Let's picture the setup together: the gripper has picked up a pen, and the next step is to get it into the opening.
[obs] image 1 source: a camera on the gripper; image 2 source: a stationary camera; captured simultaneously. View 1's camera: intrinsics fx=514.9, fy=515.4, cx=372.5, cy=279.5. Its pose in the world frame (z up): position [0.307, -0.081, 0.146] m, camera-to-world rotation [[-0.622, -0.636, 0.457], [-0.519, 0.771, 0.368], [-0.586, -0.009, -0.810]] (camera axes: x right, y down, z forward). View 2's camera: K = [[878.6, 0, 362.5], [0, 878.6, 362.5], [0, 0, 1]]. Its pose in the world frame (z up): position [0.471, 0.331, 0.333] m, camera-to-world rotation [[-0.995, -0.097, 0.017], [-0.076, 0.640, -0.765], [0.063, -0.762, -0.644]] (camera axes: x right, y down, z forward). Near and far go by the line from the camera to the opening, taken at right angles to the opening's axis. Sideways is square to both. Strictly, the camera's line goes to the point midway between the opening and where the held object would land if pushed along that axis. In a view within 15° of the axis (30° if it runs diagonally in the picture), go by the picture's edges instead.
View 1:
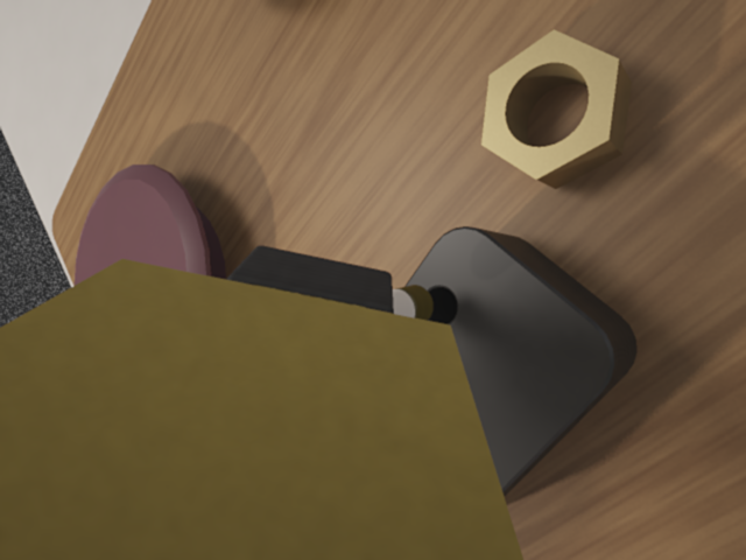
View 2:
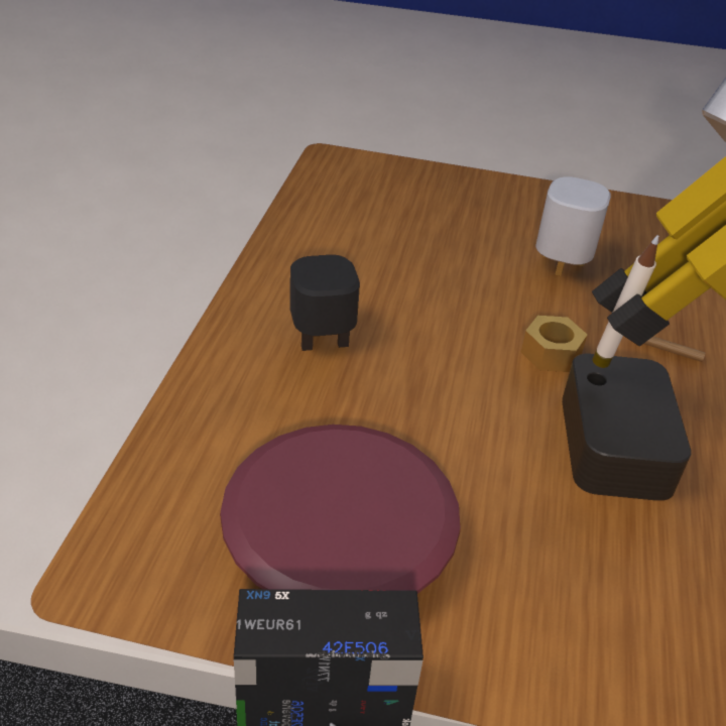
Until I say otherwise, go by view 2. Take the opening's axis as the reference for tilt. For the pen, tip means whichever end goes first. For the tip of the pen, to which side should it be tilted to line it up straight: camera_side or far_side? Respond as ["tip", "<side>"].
["tip", "camera_side"]

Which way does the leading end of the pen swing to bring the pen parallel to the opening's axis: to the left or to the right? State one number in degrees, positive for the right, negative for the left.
5

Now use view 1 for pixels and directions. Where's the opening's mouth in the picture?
(439, 306)

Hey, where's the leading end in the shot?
(418, 303)

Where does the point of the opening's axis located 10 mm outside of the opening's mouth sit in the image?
(419, 307)

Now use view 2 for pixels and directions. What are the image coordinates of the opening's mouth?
(596, 378)

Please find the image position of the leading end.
(600, 362)

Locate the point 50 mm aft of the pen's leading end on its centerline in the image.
(631, 294)

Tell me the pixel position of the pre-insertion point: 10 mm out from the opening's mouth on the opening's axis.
(601, 364)

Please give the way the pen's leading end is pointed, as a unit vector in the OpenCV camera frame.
[-0.10, 0.67, 0.74]

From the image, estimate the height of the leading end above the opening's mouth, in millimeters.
11 mm

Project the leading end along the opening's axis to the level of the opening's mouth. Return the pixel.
(595, 377)

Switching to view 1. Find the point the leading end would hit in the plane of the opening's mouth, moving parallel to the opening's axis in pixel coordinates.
(440, 302)

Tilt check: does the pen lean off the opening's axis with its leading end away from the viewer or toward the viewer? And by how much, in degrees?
Toward, 3 deg
